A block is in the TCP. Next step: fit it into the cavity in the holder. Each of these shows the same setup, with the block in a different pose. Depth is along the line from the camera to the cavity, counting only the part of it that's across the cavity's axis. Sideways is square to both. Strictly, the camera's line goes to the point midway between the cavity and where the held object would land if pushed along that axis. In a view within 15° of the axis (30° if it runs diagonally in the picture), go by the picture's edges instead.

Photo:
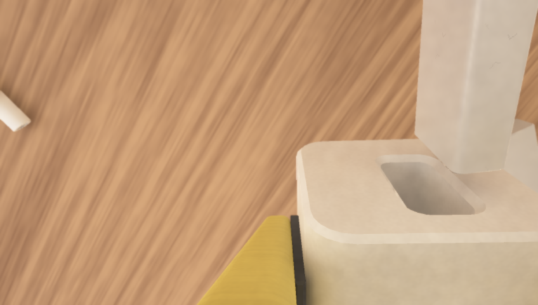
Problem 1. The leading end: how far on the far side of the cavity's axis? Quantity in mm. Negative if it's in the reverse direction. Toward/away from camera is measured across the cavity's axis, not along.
5.3
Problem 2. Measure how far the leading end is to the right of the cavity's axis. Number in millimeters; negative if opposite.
4.5
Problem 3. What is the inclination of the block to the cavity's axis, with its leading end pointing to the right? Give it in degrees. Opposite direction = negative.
4
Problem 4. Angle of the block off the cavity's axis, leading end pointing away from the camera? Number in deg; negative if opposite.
5

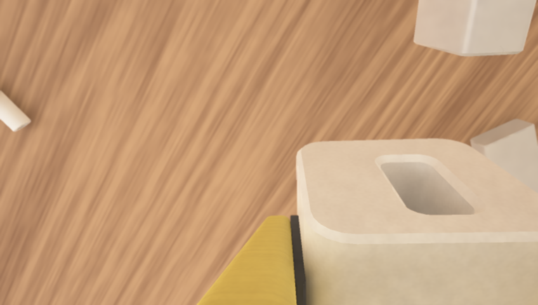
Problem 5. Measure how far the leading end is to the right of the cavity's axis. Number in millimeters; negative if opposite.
2.1
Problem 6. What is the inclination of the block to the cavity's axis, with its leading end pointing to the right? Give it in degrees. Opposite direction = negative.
0
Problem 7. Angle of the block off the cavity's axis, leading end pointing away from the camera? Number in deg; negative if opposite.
1

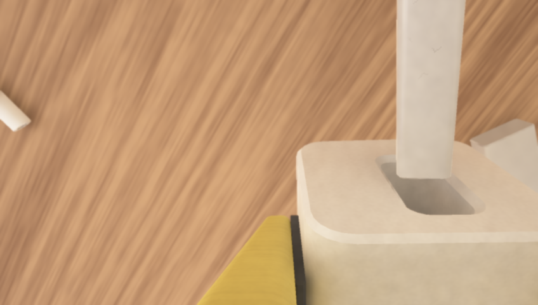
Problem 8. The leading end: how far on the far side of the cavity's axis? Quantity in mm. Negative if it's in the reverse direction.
2.7
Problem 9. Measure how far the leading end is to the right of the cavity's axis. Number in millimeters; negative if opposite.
-1.2
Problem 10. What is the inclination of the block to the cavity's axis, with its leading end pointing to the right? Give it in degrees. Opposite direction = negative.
6
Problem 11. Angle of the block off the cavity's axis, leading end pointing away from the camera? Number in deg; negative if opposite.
3

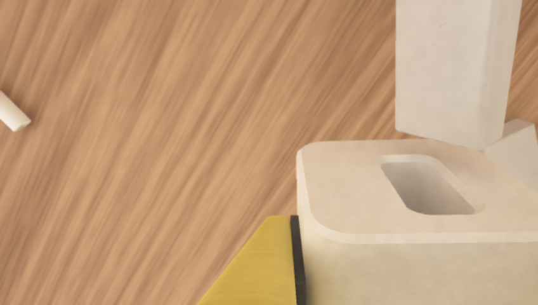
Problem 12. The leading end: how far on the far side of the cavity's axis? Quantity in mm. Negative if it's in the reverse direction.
10.3
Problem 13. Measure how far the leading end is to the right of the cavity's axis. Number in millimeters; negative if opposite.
2.4
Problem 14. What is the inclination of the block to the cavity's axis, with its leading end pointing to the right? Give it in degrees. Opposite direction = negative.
6

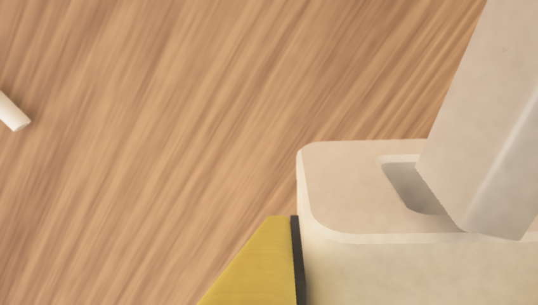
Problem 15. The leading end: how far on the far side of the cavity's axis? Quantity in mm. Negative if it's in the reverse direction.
-11.4
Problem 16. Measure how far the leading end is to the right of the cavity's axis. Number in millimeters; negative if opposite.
6.3
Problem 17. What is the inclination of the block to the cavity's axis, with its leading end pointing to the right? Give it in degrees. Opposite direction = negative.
-12

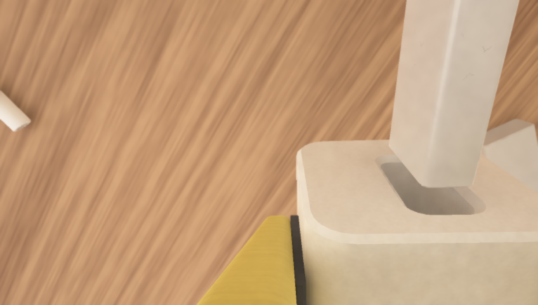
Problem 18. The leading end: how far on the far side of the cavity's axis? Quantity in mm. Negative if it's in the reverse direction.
0.0
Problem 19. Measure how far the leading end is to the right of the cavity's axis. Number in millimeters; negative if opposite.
0.0
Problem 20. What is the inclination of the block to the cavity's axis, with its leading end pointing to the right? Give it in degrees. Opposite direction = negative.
0
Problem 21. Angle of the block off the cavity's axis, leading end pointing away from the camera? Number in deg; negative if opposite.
0

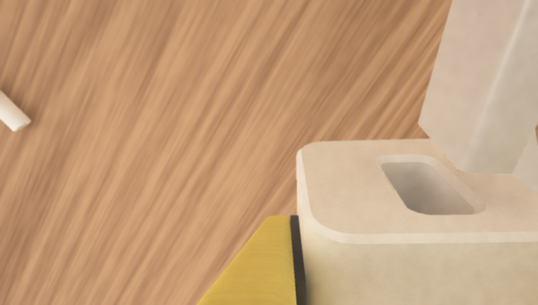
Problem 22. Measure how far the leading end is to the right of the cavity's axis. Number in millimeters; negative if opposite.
5.1
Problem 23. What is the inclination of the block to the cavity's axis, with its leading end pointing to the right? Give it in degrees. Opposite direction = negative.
-6
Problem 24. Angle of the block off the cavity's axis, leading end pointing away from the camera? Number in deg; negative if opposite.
5

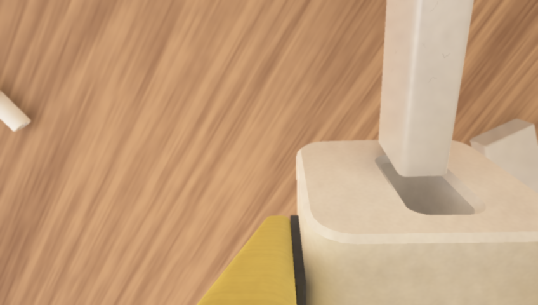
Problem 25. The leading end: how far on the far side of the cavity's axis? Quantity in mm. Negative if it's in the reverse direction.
6.3
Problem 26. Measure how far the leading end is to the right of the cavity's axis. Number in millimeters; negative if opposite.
-3.4
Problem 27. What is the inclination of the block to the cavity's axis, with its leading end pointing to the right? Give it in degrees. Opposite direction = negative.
2
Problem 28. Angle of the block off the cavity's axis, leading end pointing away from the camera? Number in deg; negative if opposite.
1
